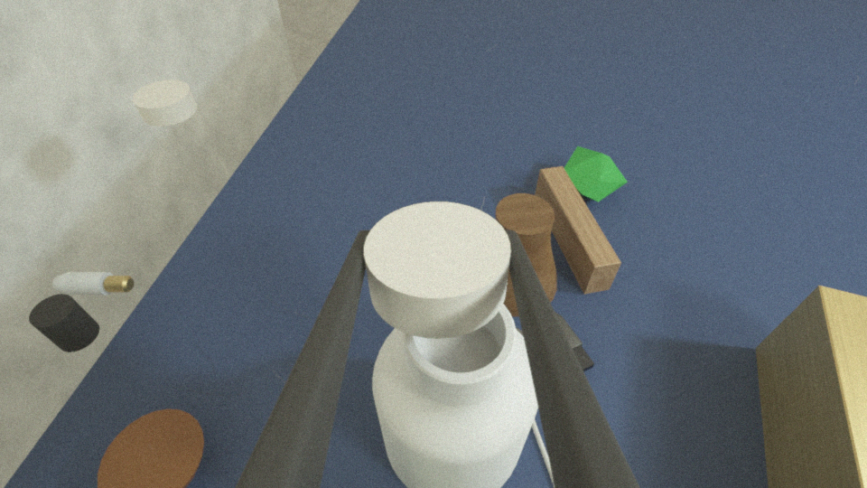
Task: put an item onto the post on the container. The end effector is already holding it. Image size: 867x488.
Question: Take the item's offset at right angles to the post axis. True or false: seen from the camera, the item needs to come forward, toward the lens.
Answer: True
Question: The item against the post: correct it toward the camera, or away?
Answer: toward the camera
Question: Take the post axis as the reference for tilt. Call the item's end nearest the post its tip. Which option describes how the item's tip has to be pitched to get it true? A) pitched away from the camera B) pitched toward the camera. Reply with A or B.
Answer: A
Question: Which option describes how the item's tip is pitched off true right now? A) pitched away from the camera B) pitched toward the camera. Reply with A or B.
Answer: B
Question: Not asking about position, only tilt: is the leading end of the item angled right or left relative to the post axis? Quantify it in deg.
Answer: 1 deg right
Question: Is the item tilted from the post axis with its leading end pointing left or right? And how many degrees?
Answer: 1 deg right
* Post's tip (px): (459, 329)
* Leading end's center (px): (437, 284)
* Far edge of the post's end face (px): (459, 285)
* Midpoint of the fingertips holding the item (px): (437, 235)
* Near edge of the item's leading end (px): (434, 339)
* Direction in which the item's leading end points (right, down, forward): [0.01, 0.76, 0.65]
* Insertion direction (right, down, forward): [0.00, 0.67, 0.74]
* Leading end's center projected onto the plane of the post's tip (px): (437, 309)
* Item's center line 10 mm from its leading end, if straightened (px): (437, 266)
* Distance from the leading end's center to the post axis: 11.2 mm
